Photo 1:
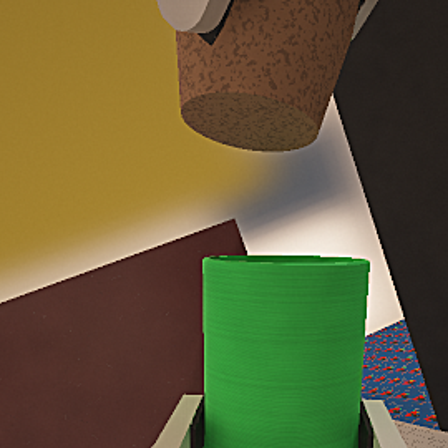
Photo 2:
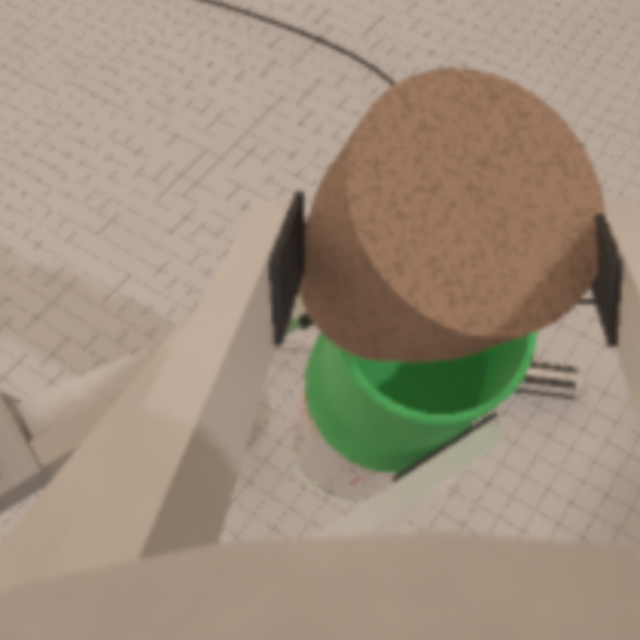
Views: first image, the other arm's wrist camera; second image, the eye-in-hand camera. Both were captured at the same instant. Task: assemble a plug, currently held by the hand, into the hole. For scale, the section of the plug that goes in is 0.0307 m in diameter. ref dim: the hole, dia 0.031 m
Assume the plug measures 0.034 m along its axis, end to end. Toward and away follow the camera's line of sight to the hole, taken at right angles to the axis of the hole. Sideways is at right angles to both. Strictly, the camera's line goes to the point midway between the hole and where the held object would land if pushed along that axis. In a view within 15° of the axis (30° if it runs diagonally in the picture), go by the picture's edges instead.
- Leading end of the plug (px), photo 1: (249, 125)
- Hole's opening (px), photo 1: (285, 258)
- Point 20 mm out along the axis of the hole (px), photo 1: (288, 152)
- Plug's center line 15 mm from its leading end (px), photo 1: (261, 35)
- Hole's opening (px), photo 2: (437, 319)
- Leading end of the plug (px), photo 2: (377, 277)
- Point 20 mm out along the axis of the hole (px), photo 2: (461, 287)
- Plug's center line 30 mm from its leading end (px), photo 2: (468, 207)
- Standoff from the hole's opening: 0.0230 m
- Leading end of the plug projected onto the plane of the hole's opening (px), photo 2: (361, 316)
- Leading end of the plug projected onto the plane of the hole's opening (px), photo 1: (248, 260)
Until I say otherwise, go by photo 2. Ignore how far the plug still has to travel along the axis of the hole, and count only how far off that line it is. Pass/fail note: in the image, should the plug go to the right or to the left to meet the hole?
To the right
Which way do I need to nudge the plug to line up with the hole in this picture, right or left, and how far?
Right, 11.1 mm
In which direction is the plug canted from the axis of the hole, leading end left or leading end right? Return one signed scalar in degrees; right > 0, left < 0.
-12
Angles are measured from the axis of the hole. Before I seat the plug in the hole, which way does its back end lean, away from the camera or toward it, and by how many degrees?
Away from the camera, by 8 degrees.
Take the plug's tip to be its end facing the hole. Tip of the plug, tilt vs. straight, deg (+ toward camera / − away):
8°
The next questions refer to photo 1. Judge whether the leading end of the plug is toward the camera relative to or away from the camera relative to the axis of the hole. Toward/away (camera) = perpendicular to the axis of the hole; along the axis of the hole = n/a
Toward
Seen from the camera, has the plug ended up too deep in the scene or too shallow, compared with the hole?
Too shallow
